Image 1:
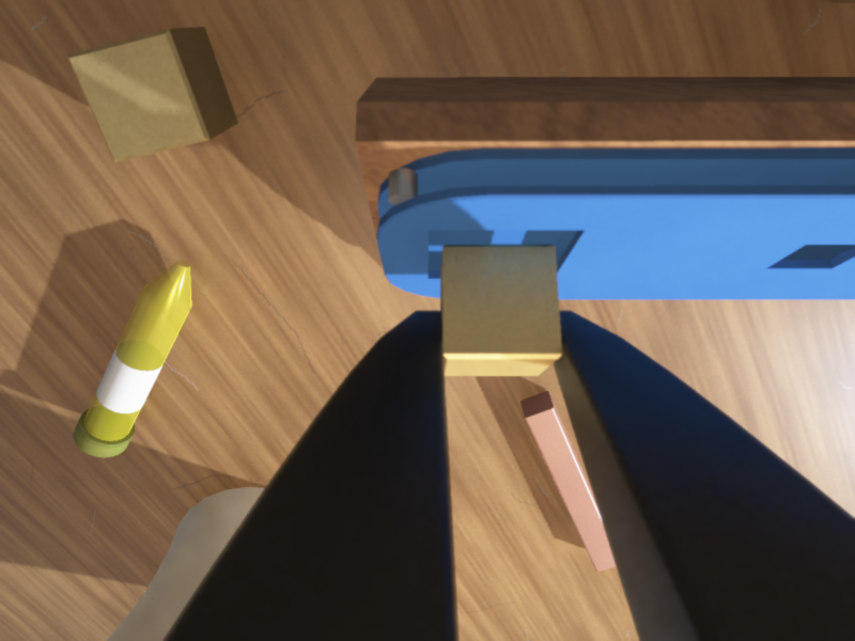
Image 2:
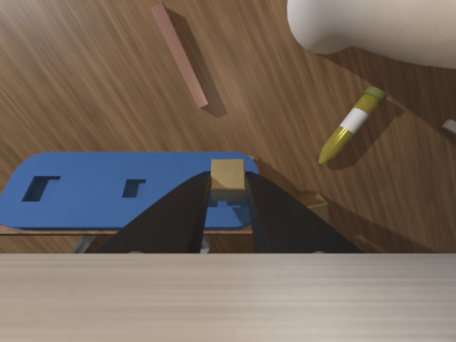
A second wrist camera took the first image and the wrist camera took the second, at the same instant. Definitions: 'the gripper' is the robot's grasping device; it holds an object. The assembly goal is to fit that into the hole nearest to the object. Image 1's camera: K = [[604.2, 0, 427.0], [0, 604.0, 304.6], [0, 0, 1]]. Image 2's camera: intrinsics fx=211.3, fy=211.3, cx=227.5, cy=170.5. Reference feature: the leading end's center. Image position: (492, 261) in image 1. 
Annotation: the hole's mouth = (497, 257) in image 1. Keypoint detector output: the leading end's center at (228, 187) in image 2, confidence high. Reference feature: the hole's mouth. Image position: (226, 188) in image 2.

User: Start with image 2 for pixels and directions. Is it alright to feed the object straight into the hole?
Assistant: Yes. It's lined up and straight, so guide it straight in.
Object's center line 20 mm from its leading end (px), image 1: (495, 359)
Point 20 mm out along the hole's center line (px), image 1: (501, 353)
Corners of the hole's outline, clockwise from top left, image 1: (428, 230), (585, 230), (553, 278), (428, 278)
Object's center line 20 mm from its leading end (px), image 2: (227, 174)
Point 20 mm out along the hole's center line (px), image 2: (226, 175)
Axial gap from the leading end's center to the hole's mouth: 1.0 mm
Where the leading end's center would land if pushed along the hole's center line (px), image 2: (228, 188)
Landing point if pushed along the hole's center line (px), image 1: (492, 257)
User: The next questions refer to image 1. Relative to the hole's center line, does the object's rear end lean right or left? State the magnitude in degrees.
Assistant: 0 deg
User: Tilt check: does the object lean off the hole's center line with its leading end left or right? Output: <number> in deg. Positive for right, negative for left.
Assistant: 0
